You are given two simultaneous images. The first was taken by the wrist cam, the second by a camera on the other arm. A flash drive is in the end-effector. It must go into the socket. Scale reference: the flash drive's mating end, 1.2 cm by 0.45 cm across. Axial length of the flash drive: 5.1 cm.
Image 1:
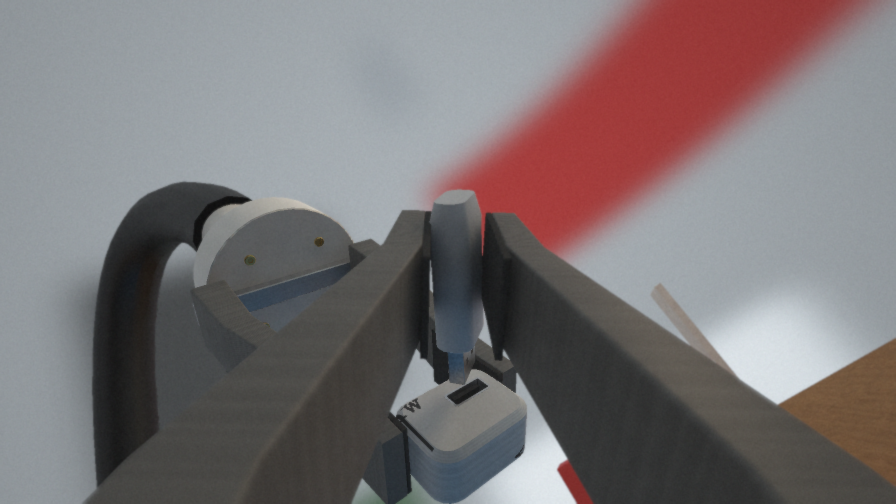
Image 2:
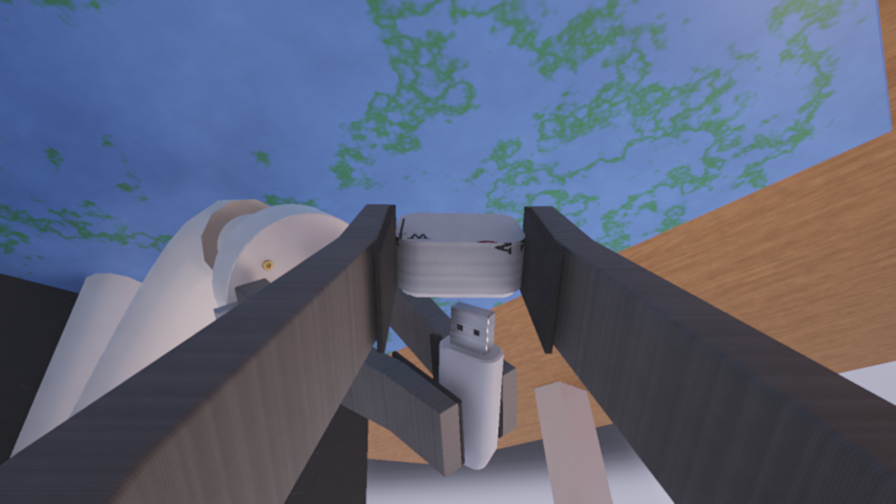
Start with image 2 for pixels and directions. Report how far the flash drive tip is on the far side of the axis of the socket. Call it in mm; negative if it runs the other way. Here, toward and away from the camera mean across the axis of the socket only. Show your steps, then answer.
Image 2: tip at [472, 308], socket at [476, 285]
Image 1: tip at [462, 371], socket at [467, 391]
Let g be the gap along the axis, d the offset away from image 2's camera, and s the offset to the right in image 2
s ≈ -0.7 mm
In image 2 it looks 6.7 mm out along the axis: 0.9 g - 0.43 d = 6.7
In image 1 it looks -1.4 mm across the axis (right is positive): 0.73 d + 0.68 s = -1.4
Solving: g = 6.8 mm, d = -1.3 mm
So: -1.3

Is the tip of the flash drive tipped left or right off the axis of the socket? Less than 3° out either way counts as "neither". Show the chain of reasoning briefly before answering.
Tip at [472, 308]
50 mm back along its center line: [466, 451]
If it were straight, that would be at [466, 446]
The difference has a component of 0.3 px right
At about 3.14 px/mm, that's 0.3 / 3.14 = 0.1 mm
Its rear end leans asin(0.1 / 50) = 0° that way
So: neither

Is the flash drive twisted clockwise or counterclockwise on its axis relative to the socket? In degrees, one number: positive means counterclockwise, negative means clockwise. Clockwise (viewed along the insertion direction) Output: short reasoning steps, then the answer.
Across its tip, its midline runs from [454, 303] to [492, 314]
Matched to the socket, that would run from [451, 308] to [494, 309]
So it's rolled about 33° counterclockwise
So: 33

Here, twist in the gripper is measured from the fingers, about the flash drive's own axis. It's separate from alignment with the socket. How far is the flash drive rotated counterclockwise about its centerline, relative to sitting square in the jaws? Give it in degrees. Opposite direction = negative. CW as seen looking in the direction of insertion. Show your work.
Across its tip, its midline runs from [454, 303] to [492, 314]
Square in the fingers, that would run from [458, 301] to [487, 316]
So it's rolled about 19° clockwise
So: -19

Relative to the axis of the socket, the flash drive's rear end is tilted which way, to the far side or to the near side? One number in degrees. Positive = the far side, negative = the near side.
-2

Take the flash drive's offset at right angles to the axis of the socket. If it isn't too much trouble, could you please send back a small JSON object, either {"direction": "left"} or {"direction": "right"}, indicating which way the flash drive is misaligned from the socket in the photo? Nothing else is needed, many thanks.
{"direction": "left"}
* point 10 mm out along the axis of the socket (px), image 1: [467, 363]
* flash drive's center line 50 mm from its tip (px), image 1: [455, 201]
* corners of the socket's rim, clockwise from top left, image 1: [446, 396], [477, 378], [488, 386], [456, 405]
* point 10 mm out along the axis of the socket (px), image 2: [474, 316]
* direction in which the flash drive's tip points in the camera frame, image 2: [0.02, -0.95, -0.32]
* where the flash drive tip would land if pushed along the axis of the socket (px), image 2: [473, 287]
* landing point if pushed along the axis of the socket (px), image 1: [462, 390]
